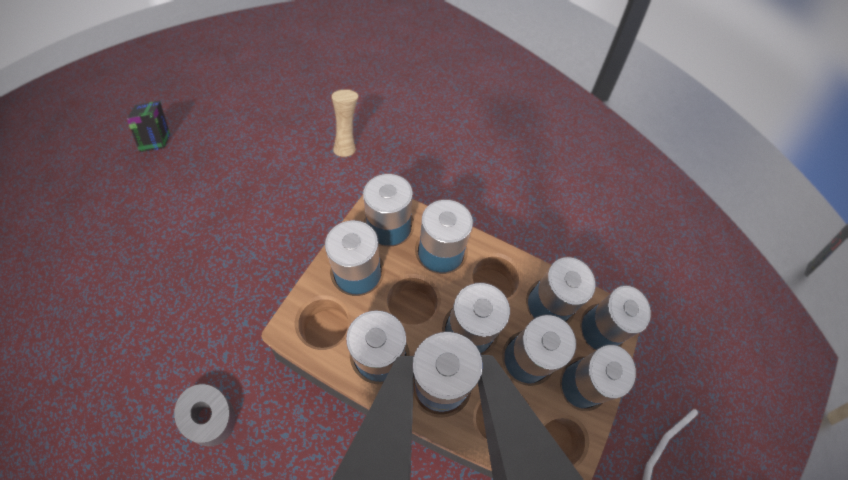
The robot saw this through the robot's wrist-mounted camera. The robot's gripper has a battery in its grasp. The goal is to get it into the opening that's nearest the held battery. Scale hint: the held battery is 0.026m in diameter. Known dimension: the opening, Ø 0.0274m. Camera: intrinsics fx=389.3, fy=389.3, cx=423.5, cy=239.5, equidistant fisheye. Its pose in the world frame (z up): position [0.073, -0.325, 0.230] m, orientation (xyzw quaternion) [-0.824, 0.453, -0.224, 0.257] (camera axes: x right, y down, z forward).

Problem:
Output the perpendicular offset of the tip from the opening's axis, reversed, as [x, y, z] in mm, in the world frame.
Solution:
[-0.5, -0.1, -0.1]

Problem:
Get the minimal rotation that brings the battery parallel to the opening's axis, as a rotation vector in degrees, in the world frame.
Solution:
[3, 2, 1]

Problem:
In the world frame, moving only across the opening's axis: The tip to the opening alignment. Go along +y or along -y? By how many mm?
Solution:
-y, 0.1 mm

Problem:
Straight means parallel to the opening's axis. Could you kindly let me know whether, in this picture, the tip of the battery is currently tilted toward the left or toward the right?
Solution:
The tip is tilted toward the right.

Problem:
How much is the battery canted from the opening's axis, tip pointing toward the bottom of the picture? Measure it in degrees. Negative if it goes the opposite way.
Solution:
0
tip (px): (441, 385)
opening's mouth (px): (441, 387)
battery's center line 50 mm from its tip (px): (447, 364)
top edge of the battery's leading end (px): (441, 360)
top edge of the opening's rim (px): (440, 361)
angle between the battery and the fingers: 47 degrees
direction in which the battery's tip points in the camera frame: [0.00, 0.51, 0.86]
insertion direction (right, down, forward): [-0.06, 0.50, 0.86]
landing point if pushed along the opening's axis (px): (441, 386)
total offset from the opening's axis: 0.5 mm
